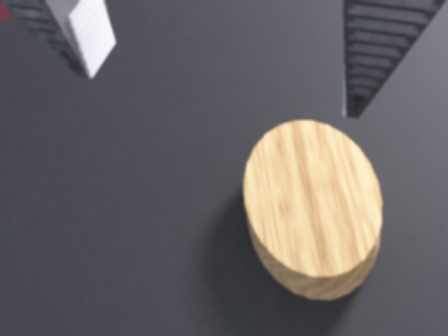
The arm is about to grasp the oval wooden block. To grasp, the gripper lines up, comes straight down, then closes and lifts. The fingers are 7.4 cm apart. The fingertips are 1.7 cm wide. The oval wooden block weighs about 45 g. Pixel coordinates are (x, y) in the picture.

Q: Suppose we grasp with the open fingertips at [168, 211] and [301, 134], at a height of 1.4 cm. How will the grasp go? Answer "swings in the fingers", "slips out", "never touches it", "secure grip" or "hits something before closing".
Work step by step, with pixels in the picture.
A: Way in: a finger hits the oval wooden block at [292, 122].
Answer: hits something before closing
